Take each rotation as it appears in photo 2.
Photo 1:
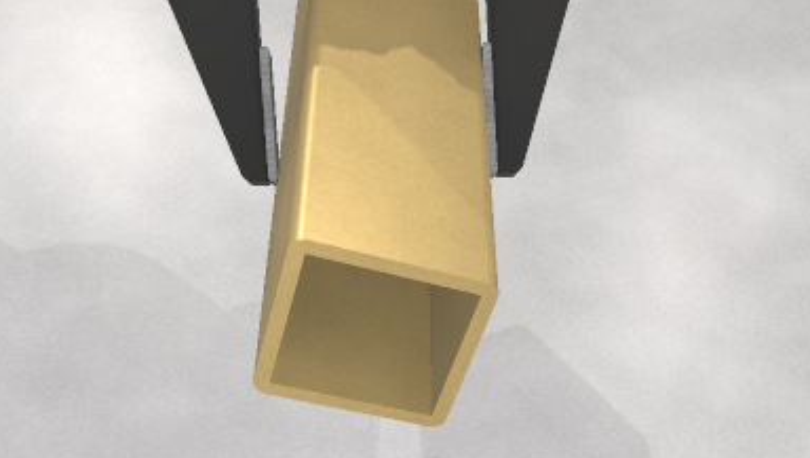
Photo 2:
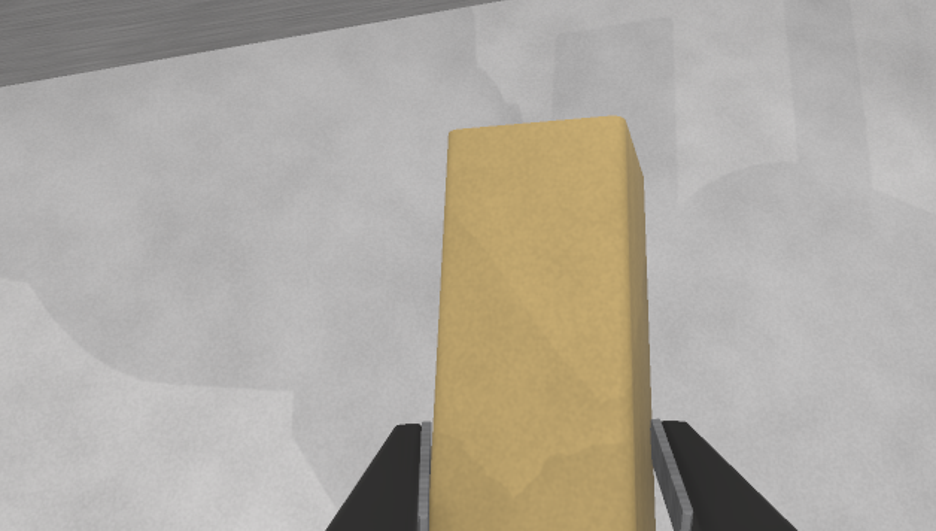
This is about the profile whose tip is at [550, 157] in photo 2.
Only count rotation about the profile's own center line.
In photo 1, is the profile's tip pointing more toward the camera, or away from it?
Toward

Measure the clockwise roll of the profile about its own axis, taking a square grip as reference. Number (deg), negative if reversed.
-17

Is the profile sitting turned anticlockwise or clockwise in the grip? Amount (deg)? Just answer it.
17 degrees anticlockwise
